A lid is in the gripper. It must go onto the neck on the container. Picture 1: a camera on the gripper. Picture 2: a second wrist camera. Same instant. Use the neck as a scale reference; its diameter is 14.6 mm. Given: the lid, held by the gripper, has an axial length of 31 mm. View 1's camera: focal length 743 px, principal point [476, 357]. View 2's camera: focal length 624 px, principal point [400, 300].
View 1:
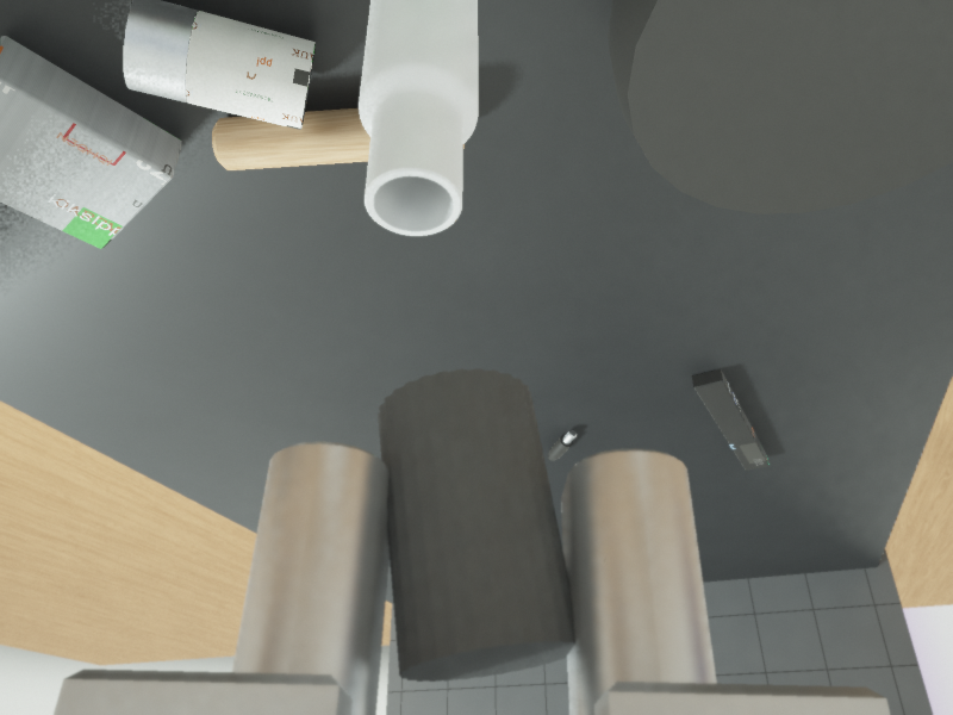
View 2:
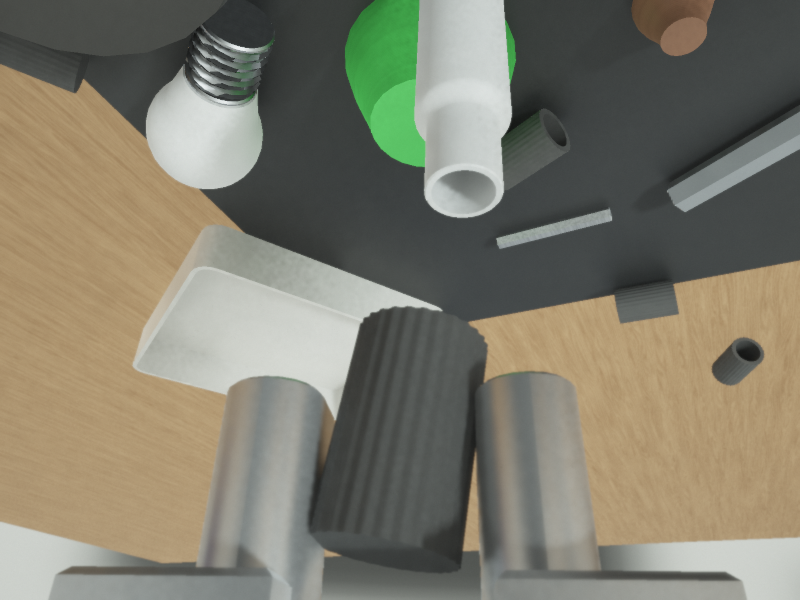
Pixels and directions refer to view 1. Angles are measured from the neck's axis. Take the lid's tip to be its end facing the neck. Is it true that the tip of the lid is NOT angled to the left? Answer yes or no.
no
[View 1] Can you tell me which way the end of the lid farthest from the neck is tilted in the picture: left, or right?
Right
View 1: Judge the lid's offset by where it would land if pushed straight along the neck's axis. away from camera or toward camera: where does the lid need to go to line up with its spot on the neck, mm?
toward camera, 2.4 mm
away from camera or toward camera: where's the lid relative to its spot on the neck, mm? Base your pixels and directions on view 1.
away from camera, 2.4 mm
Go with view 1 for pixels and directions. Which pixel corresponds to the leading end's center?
[455, 408]
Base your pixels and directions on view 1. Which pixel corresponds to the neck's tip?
[413, 205]
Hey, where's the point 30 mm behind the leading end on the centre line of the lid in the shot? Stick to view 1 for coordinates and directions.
[490, 651]
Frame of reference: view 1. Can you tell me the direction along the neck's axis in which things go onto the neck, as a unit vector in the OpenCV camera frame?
[0.00, -0.86, 0.52]
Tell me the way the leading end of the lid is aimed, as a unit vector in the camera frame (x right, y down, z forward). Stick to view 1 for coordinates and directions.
[-0.14, -0.85, 0.51]
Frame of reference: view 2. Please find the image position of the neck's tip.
[463, 193]
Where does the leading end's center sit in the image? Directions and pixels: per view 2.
[422, 341]
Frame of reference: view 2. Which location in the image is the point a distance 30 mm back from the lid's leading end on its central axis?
[384, 544]
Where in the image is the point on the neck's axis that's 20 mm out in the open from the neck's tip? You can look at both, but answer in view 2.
[464, 283]
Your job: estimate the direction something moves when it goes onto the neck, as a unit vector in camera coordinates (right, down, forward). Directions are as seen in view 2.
[0.04, -0.85, 0.53]
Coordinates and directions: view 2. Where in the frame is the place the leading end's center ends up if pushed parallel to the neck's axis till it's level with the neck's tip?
[427, 183]
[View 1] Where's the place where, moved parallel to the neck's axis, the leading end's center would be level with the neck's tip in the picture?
[457, 218]
